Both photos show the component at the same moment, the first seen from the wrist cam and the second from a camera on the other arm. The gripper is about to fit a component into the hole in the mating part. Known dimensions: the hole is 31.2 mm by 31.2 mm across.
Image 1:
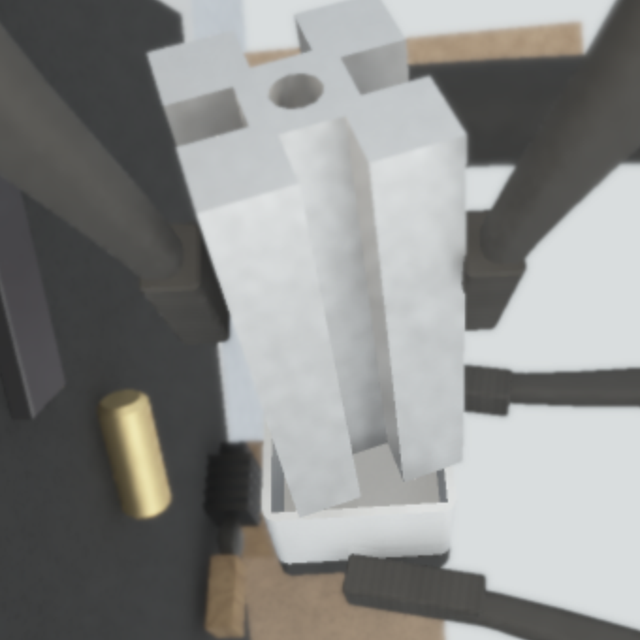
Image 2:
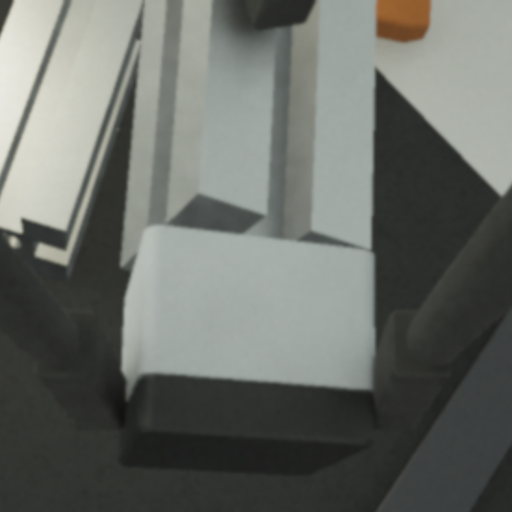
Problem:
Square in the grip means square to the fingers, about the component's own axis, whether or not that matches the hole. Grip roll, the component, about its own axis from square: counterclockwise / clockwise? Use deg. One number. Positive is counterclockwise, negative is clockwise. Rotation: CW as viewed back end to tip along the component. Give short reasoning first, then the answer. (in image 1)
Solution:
Across its tip, its midline runs from [276, 446] to [432, 394]
Square in the fingers, that would run from [273, 427] to [437, 413]
So it's rolled about 16° counterclockwise
So: 16
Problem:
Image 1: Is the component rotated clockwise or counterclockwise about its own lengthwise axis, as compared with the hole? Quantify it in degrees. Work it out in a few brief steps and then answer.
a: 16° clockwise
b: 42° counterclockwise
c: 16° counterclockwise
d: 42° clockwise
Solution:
Across its tip, its midline runs from [276, 446] to [432, 394]
Matched to the hole, that would run from [273, 426] to [437, 413]
So it's rolled about 16° counterclockwise
So: c
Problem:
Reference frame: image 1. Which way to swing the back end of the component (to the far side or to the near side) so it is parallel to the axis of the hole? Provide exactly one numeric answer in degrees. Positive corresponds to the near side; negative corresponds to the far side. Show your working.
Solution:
Tip at [355, 420]
50 mm back along its center line: [321, 229]
If it were straight, that would be at [337, 239]
The difference has a component of 12.7 px to the far side
At about 5.58 px/mm, that's 12.7 / 5.58 = 2.3 mm
Its back end leans asin(2.3 / 50) = 3° that way, so its tip points to the near side
So: 3
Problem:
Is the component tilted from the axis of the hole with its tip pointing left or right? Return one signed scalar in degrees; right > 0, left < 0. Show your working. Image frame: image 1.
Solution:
Tip at [355, 420]
50 mm back along its center line: [321, 229]
If it were straight, that would be at [337, 239]
The difference has a component of 15.4 px left
At about 7.37 px/mm, that's 15.4 / 7.37 = 2.1 mm
Its back end leans asin(2.1 / 50) = 2° that way, so its tip points right
So: 2
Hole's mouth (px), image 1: [355, 429]
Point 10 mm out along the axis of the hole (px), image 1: [352, 402]
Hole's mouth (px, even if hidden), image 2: [240, 280]
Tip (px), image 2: [240, 259]
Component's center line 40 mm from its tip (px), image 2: [253, 45]
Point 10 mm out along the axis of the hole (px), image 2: [241, 222]
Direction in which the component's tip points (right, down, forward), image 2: [-0.05, 0.97, -0.22]
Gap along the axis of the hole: 3.5 mm
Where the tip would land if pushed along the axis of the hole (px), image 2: [240, 279]
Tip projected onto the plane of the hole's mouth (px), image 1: [356, 429]
